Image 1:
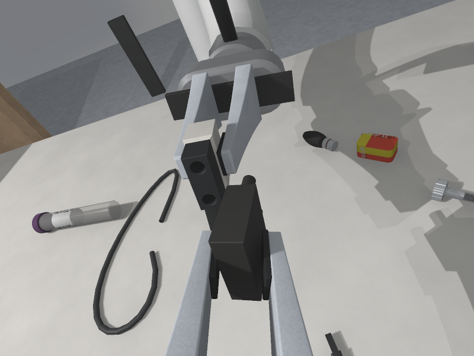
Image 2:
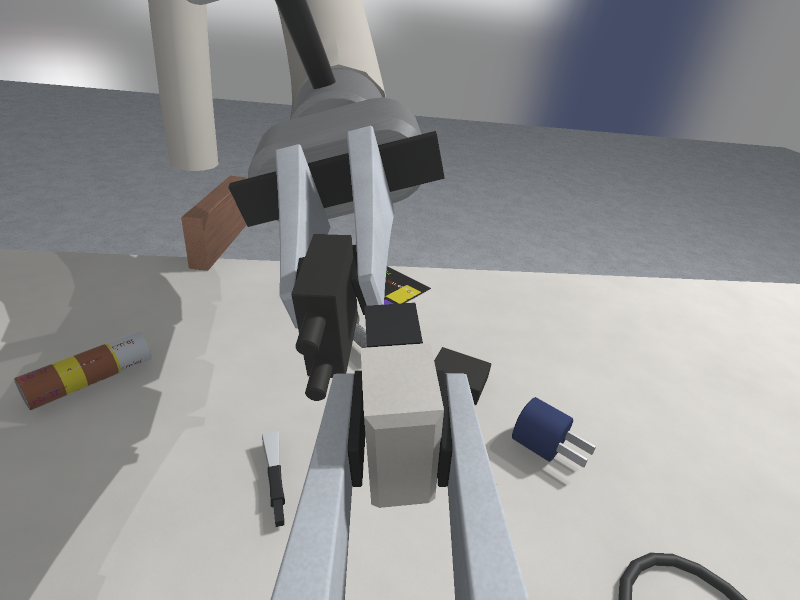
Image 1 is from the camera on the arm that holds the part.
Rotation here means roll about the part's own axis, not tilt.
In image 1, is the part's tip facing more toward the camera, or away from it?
Away

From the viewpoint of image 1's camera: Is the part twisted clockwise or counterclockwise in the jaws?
Counterclockwise
